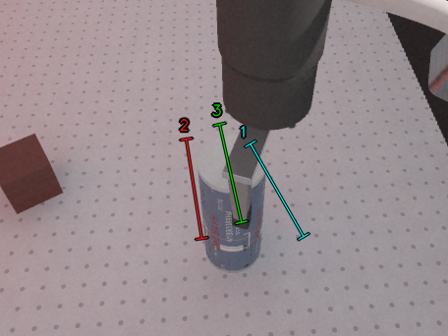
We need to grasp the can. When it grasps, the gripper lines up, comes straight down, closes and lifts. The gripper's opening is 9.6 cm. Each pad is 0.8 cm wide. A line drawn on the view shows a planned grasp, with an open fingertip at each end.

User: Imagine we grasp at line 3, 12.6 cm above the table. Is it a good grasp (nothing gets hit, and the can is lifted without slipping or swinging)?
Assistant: Yes.
